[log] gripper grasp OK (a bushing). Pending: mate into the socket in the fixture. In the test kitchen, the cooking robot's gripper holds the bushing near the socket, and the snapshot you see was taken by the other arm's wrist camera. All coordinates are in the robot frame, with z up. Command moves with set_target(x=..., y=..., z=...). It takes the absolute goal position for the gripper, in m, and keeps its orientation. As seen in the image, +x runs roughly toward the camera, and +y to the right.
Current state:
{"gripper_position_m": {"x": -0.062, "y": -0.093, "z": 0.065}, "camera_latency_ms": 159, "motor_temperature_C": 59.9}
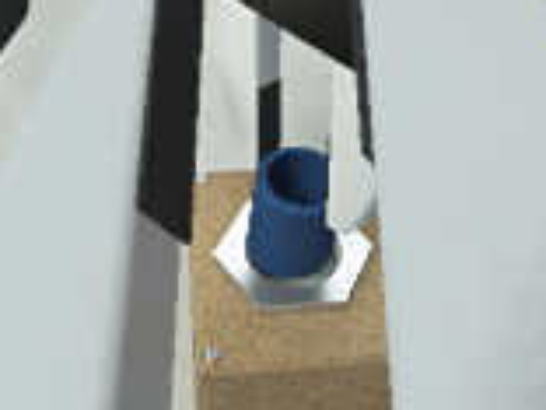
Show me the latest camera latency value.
159 ms

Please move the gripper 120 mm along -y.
set_target(x=-0.062, y=-0.213, z=0.065)
